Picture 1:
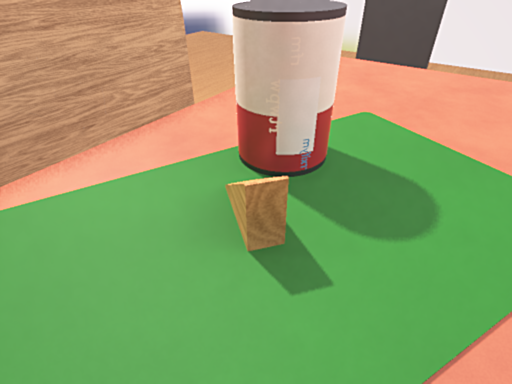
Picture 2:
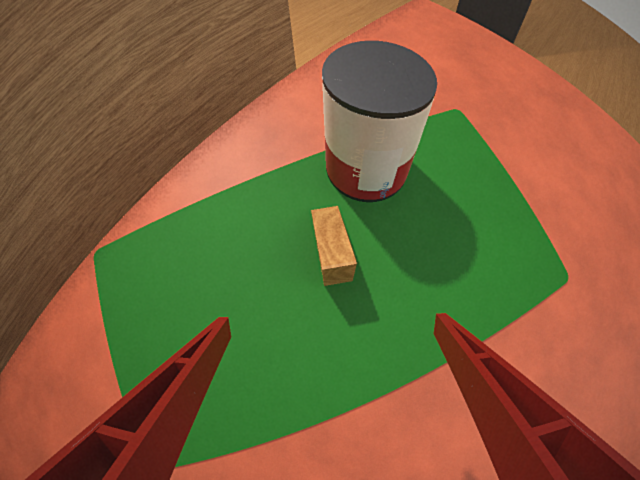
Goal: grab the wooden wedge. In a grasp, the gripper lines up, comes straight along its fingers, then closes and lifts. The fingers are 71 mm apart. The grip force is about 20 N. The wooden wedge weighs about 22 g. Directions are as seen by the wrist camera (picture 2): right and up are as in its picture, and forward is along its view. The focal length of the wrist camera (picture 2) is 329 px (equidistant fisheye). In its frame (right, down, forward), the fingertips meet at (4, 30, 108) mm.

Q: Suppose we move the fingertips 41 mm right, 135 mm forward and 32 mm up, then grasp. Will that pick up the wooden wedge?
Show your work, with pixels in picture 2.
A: Open fingertips: (332, 237) and (425, 235)
Their height above the table: 21 mm
Way in: a finger hits the wooden wedge at (333, 250).
Answer: No

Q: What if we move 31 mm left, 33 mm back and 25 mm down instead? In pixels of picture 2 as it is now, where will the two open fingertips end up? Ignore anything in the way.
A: (114, 421) and (353, 446)

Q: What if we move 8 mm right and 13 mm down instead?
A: (254, 362) and (453, 356)

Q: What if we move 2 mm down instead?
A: (230, 333) and (434, 329)
